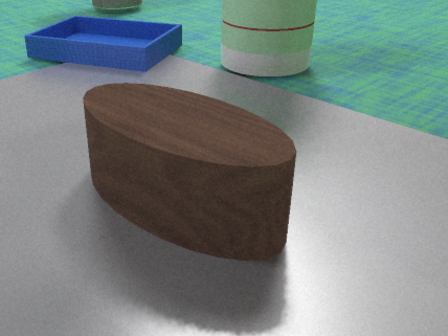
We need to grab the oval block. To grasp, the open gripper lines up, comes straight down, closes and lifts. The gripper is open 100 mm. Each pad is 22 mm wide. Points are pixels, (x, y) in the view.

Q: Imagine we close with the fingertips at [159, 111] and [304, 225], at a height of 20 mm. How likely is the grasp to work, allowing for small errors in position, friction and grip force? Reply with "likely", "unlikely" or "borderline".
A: borderline
